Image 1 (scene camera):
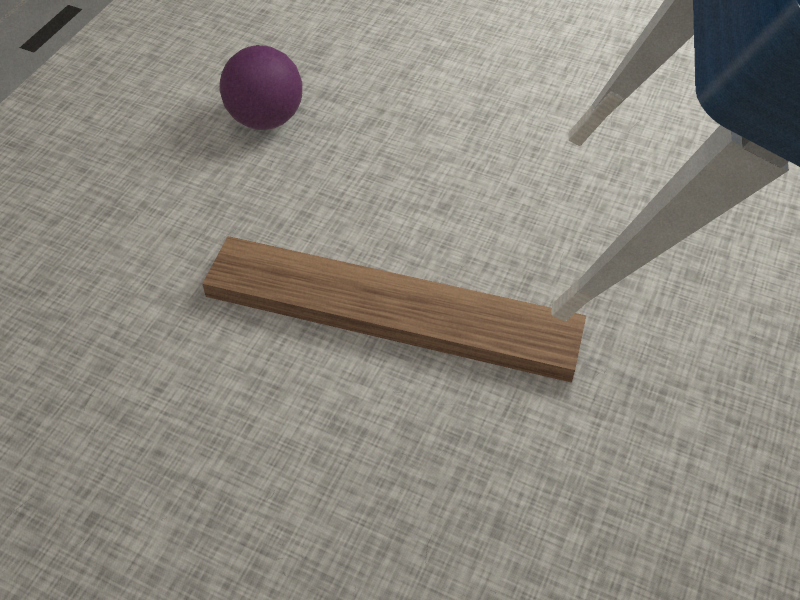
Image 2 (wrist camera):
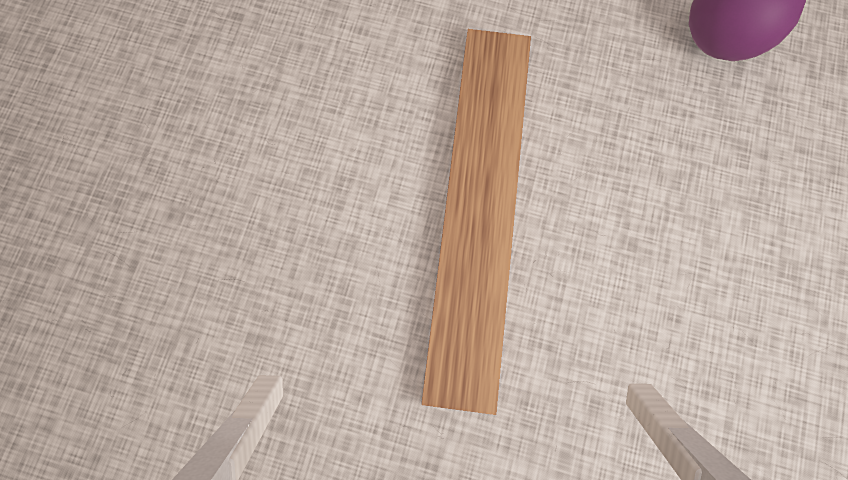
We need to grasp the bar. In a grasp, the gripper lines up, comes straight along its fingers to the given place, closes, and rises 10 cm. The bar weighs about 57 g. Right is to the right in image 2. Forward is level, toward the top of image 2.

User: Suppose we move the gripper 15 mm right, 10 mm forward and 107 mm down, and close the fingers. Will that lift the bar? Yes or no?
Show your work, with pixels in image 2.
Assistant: Open fingertips: [374, 342] and [564, 346]
Their height above the table: 9 mm
Way in: clear.
The fingers overlap it by 5 mm from their tips.
Width at the pads: 37 mm
Once gripped, the pads press on it about 5° from head-on.
Weight: about 57 g
Center of mass: [479, 208]
The pads can hold that.
Answer: Yes

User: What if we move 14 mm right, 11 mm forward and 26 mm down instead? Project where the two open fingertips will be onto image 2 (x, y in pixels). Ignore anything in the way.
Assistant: [347, 343] and [631, 349]
